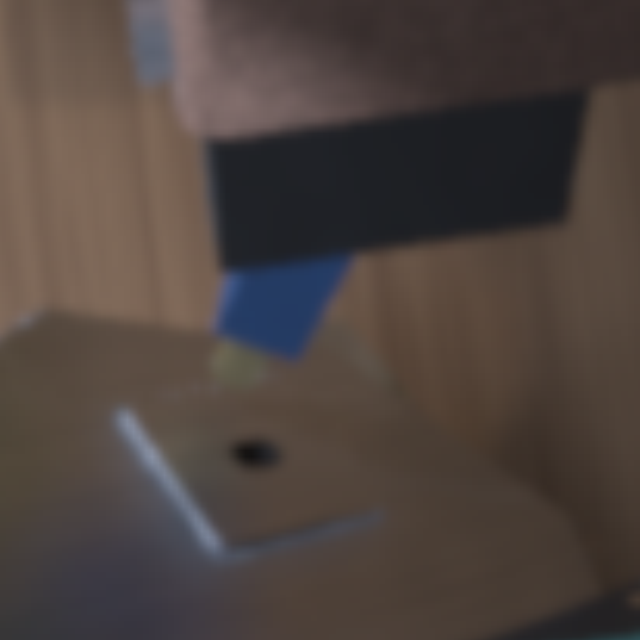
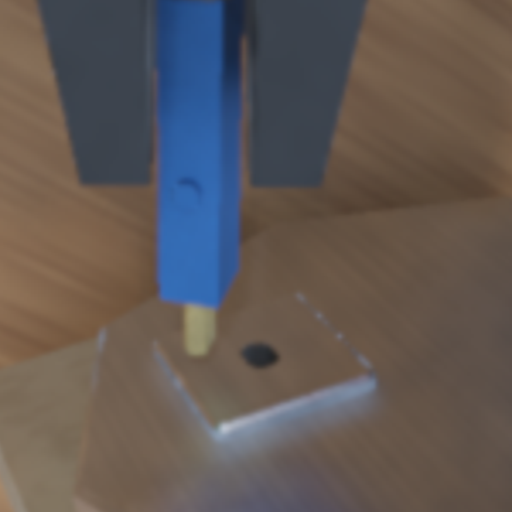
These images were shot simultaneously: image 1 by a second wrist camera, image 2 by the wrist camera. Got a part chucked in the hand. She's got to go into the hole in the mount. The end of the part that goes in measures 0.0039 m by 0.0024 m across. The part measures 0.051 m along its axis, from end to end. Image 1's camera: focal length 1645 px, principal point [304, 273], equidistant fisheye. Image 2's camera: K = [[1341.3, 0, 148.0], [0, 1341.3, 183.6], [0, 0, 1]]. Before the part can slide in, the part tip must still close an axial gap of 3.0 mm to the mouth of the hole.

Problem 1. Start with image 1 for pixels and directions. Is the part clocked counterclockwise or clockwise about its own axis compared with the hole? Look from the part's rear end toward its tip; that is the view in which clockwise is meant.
Clockwise

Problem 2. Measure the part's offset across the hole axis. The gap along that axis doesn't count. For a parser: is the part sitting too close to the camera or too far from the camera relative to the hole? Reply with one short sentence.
It is too far from the camera.

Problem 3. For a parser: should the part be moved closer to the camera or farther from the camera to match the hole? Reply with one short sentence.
It should be moved closer to the camera.

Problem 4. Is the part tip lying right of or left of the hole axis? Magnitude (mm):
Left, 4 mm

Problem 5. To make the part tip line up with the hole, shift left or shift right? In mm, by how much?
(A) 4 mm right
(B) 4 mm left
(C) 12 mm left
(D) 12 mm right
A

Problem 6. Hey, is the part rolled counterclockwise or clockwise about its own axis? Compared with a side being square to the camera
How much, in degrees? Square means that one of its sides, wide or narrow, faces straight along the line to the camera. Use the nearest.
Can't tell exactly from this view: somewhere between 10° clockwise and 35° counterclockwise. A closer look or another angle would help.

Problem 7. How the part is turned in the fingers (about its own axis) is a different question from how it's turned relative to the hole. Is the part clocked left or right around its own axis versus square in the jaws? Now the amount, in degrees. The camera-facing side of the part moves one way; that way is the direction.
Unclear from this view: probably between 34° left and 6° left. A closer look or another angle would help.

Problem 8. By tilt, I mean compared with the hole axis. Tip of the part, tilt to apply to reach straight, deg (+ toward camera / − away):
9°

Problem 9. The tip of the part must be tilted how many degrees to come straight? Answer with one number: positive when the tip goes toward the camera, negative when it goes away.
+9°

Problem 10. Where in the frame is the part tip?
[232, 377]

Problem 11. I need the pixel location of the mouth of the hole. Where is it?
[256, 454]

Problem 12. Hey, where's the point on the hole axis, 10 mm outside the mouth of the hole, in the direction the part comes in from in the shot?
[300, 361]

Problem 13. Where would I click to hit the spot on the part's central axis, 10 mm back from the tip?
[274, 294]

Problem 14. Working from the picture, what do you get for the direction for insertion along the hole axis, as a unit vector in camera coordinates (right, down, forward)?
[-0.34, 0.76, 0.56]

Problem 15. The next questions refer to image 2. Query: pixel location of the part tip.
[199, 346]

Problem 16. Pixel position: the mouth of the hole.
[259, 355]

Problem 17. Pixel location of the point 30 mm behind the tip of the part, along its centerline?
[201, 38]

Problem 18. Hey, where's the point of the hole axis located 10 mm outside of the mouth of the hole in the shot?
[245, 262]

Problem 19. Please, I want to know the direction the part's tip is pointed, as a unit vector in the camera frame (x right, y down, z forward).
[0.01, 0.88, 0.47]

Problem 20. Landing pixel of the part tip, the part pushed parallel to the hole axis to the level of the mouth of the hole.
[204, 373]

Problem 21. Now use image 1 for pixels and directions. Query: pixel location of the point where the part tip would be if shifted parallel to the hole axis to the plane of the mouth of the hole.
[220, 404]
